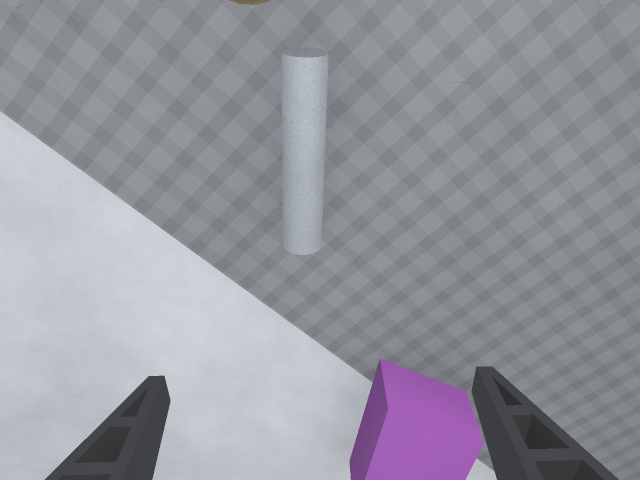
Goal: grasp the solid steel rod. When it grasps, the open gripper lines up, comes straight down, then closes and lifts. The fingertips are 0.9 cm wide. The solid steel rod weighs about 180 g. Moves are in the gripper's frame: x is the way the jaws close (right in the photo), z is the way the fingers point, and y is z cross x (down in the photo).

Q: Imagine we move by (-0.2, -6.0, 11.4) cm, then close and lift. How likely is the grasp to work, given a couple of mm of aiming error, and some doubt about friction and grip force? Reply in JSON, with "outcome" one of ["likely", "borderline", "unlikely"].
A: {"outcome": "likely"}
